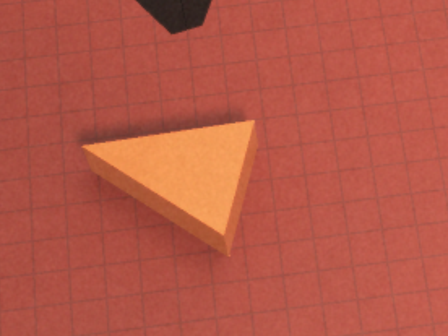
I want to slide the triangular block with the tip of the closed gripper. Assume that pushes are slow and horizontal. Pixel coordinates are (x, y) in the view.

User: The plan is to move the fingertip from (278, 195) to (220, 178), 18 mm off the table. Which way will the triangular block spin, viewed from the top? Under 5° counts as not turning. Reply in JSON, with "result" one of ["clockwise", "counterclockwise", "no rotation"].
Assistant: {"result": "no rotation"}
